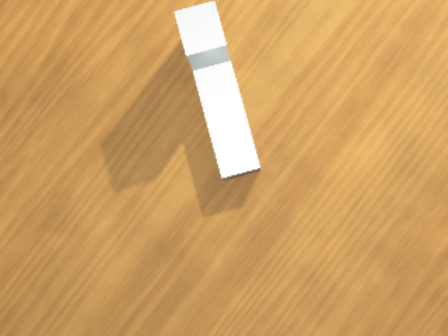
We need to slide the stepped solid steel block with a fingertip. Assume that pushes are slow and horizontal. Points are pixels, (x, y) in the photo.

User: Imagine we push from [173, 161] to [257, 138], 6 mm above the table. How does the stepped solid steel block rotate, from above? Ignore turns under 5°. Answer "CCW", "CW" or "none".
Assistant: CCW
